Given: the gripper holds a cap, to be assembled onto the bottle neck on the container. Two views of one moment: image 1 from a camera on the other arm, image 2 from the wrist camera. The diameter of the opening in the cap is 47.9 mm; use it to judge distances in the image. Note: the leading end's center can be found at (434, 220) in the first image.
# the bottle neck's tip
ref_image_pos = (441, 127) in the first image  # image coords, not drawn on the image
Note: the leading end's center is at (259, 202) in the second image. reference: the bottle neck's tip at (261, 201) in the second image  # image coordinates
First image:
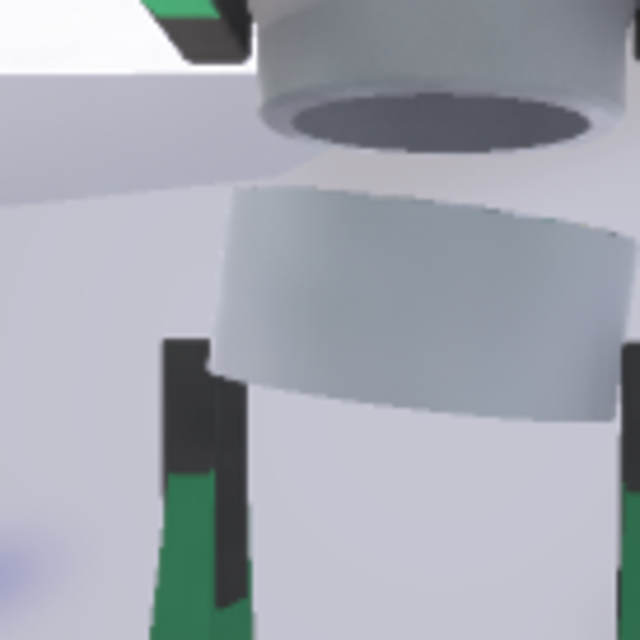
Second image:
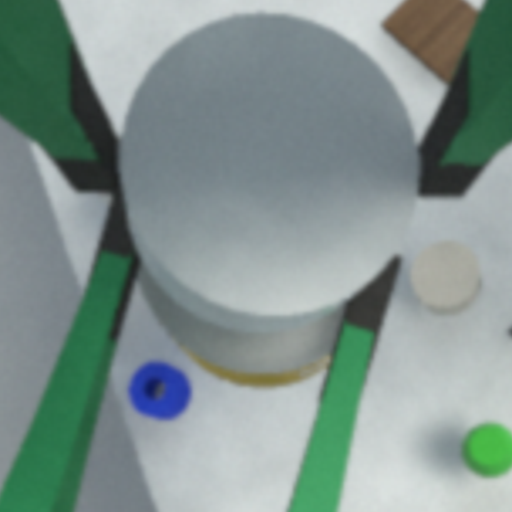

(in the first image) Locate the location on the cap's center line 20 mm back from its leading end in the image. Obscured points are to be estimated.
(414, 377)
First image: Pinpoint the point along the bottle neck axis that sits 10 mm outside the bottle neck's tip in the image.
(440, 205)
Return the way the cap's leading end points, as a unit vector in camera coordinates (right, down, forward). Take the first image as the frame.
[0.12, -0.99, -0.09]
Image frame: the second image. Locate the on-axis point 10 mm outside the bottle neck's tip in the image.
(261, 185)
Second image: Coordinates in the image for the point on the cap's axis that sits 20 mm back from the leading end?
(271, 167)
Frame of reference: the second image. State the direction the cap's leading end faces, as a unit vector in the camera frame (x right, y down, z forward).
[-0.13, 0.01, 0.99]
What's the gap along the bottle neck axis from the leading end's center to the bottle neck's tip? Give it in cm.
1.23 cm
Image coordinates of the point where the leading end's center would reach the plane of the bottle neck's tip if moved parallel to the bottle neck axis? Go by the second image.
(259, 219)
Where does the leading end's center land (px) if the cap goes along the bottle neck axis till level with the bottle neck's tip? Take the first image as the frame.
(434, 121)
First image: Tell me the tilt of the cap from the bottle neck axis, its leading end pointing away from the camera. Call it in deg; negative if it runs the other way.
-2
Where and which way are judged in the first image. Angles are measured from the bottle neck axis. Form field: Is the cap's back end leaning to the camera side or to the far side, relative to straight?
The back end leans 2° to the far side.
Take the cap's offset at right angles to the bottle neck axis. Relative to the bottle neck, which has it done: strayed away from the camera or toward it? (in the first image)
toward
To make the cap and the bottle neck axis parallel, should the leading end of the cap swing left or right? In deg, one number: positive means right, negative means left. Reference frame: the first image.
-7
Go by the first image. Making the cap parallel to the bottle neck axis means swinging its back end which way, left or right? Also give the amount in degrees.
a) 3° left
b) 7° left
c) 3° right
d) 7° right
d
